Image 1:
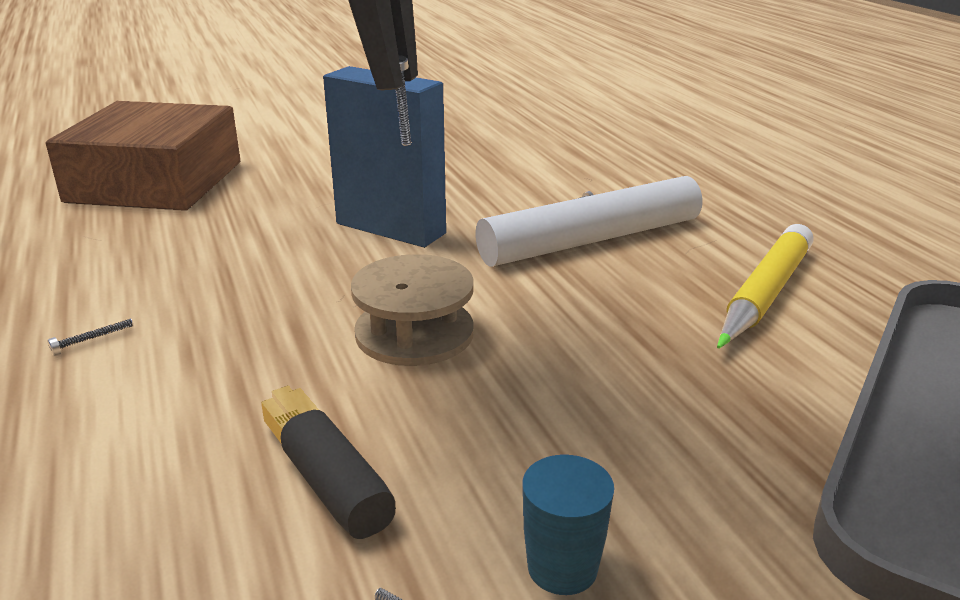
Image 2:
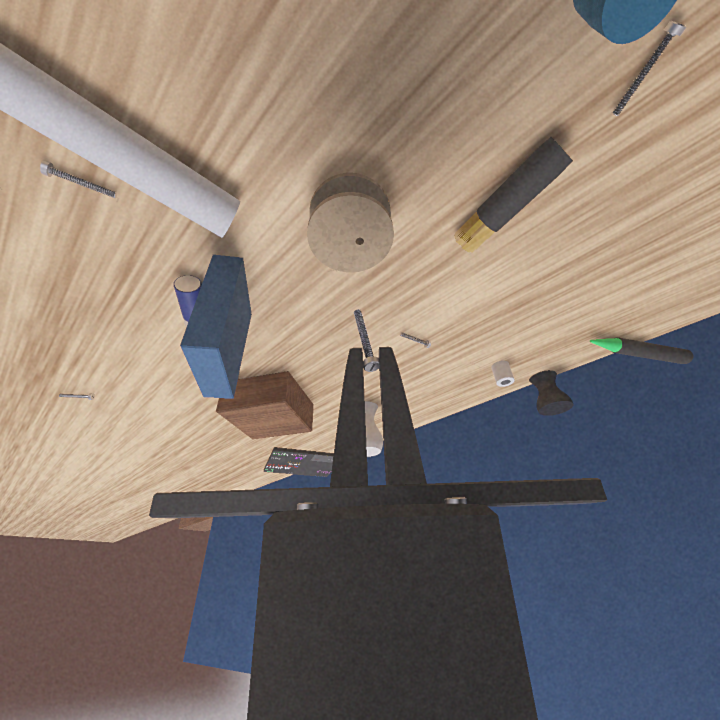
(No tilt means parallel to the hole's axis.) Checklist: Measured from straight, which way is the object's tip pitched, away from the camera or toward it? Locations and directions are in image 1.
The tip is pitched 9° away from the camera.

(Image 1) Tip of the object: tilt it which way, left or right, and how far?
3° to the left

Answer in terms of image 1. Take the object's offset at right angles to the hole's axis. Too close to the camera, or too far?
Too far.

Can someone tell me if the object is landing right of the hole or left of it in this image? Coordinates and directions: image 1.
It's landing right of it.

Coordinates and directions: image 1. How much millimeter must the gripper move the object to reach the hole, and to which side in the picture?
3.5 mm to the left

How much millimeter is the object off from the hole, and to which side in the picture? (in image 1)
3.5 mm to the right
